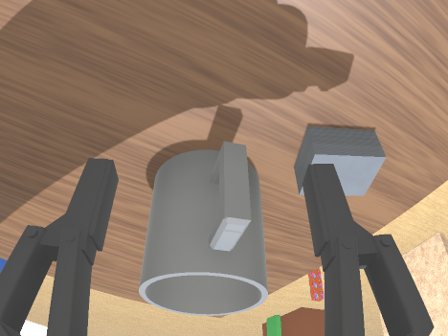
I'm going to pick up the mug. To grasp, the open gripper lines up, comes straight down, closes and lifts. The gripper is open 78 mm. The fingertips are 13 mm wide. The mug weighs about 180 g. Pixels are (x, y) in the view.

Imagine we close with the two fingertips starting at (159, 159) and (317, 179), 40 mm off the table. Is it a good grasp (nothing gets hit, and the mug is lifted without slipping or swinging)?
Yes
